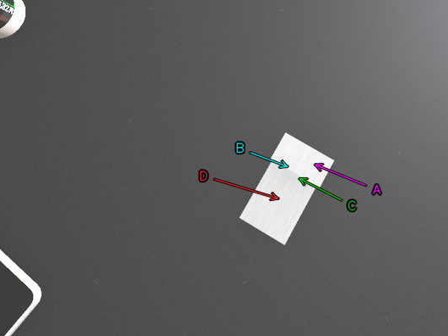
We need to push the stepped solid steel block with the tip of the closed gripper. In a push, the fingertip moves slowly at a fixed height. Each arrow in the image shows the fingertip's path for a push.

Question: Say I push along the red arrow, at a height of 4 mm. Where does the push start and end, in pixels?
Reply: From (214, 179) to (277, 198)

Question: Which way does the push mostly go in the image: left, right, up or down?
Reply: right

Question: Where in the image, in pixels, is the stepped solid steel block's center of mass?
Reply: (292, 176)

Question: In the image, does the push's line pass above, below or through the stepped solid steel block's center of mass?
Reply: Below it

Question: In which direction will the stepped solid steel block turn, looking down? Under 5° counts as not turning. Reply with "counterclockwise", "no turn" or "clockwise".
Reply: counterclockwise
